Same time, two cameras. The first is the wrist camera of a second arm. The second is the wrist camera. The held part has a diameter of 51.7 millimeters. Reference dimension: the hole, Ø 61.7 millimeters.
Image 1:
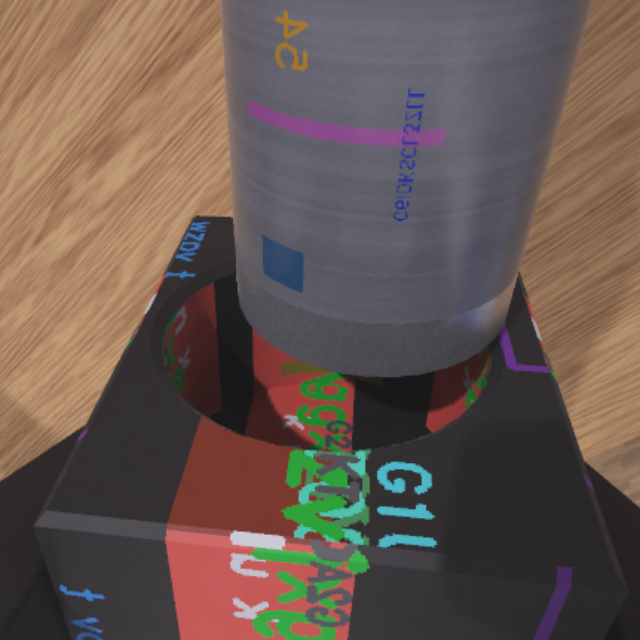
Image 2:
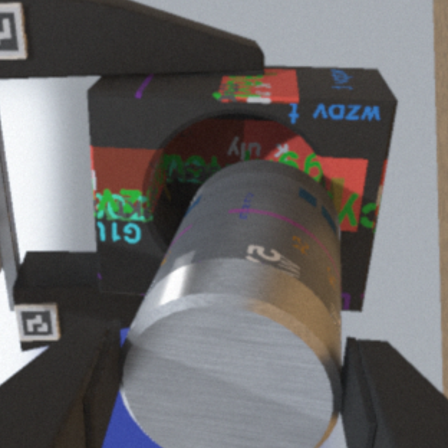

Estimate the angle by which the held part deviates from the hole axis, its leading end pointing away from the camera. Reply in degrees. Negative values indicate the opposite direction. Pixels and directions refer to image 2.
0

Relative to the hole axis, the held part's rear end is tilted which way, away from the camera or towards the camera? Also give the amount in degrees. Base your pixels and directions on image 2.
0 degrees

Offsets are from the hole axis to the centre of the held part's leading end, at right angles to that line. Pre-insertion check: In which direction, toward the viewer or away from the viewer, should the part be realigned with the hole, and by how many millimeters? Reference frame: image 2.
Toward the viewer, 8.0 mm
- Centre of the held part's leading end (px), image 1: (369, 295)
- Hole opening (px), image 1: (323, 328)
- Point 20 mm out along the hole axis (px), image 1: (329, 231)
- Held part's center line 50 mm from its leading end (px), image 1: (396, 21)
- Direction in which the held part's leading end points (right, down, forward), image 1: [0.03, 0.75, 0.66]
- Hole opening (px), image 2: (235, 203)
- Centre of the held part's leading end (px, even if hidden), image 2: (262, 229)
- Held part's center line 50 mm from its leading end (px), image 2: (244, 306)
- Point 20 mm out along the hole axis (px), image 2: (232, 228)
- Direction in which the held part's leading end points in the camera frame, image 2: [0.23, -0.46, 0.86]
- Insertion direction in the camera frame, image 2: [0.15, -0.47, 0.87]
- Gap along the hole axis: 2.1 mm
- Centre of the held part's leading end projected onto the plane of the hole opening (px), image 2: (262, 227)
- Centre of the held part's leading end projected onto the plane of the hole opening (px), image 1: (368, 304)

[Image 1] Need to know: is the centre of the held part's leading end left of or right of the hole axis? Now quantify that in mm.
Right, 8.2 mm

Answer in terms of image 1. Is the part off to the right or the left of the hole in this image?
The right
